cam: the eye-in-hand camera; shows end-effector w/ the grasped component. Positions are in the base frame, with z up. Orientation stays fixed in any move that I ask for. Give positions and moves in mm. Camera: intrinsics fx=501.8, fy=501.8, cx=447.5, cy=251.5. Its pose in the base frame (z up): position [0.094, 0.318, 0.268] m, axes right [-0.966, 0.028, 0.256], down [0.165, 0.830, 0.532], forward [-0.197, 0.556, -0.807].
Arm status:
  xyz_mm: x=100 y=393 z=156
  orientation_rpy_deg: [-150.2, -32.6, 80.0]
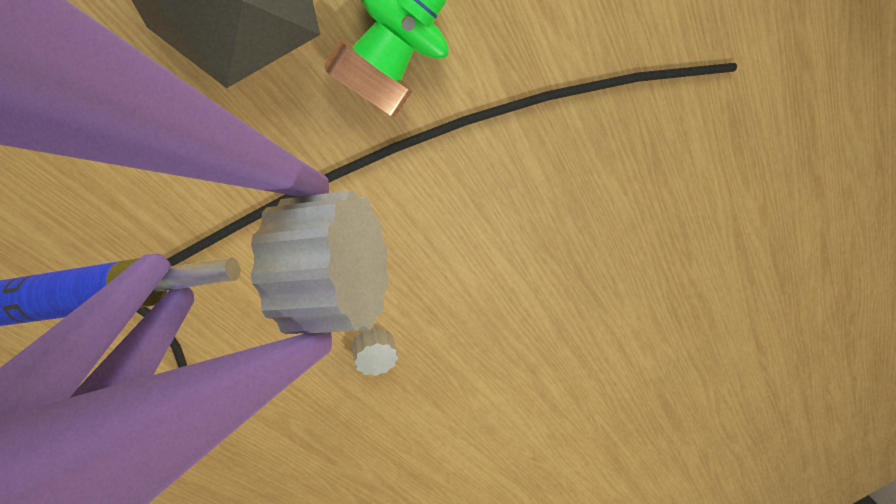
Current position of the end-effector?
x=100 y=393 z=156
